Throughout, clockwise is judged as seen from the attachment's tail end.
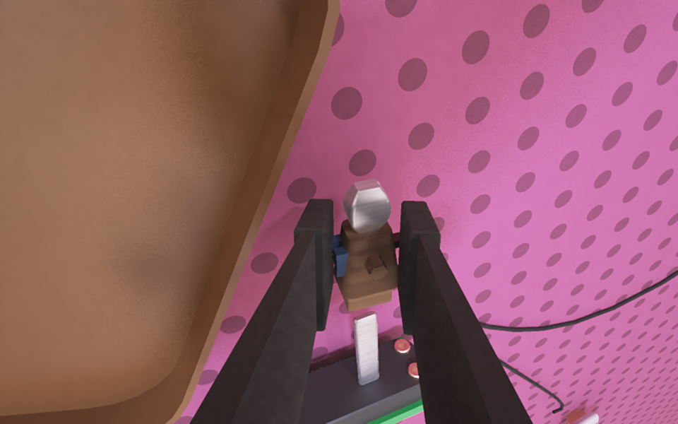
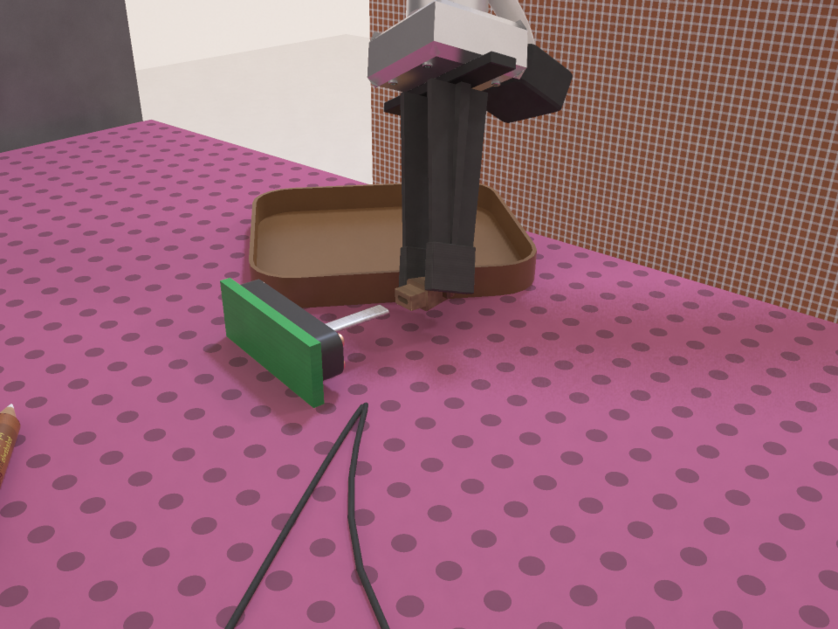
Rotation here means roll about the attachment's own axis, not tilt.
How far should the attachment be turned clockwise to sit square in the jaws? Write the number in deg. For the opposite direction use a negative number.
+20

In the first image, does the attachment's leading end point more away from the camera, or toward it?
away
